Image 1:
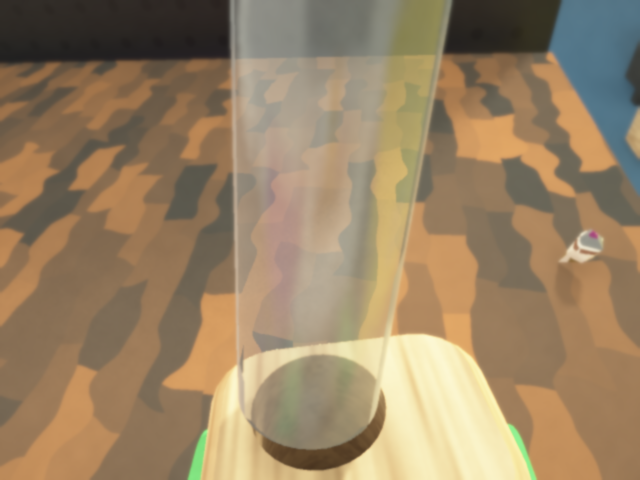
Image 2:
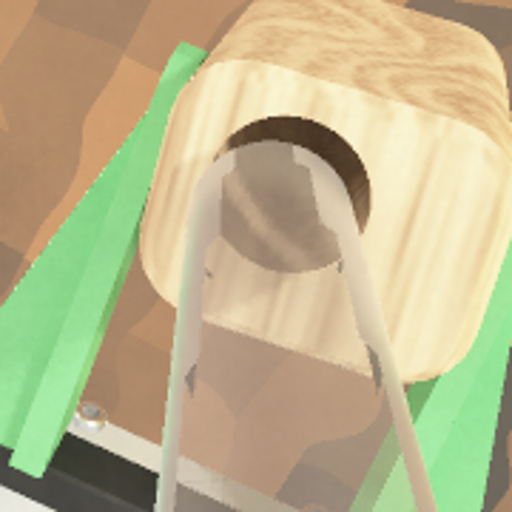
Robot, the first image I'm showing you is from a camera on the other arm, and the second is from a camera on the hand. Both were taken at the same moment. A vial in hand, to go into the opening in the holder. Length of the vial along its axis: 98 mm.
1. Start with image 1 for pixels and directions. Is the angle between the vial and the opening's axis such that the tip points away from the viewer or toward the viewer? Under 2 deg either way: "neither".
toward

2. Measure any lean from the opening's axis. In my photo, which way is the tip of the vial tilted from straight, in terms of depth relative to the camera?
Toward the camera

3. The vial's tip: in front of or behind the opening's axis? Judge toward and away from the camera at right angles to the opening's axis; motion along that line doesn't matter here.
in front

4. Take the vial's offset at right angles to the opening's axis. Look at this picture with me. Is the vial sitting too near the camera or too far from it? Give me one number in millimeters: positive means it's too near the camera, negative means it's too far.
+1 mm

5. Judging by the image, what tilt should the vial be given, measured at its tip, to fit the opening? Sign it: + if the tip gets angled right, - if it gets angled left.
9°

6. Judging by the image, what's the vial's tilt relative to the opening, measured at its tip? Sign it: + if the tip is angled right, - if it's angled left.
-9°

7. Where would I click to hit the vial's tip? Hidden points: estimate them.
x=307, y=394

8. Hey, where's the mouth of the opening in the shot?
x=318, y=405

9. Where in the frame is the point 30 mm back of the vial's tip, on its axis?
x=328, y=135

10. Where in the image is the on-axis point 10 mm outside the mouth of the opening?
x=310, y=346

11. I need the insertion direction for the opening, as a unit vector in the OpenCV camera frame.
[0.08, 0.84, 0.54]

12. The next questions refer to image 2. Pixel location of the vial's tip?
x=269, y=217

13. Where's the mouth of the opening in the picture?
x=288, y=195

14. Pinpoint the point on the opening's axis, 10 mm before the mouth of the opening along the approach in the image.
x=274, y=231

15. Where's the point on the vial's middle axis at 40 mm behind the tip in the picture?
x=285, y=414

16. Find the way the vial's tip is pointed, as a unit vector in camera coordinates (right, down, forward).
[0.05, -0.18, 0.98]

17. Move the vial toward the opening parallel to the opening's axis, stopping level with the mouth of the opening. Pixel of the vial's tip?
x=275, y=204

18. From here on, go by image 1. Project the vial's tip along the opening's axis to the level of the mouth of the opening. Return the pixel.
x=310, y=415

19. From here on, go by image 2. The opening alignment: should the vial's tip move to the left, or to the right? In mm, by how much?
right, 1 mm

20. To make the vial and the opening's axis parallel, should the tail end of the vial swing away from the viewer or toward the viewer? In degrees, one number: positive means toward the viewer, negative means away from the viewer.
-5

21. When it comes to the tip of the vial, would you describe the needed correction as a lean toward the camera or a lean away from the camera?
Toward
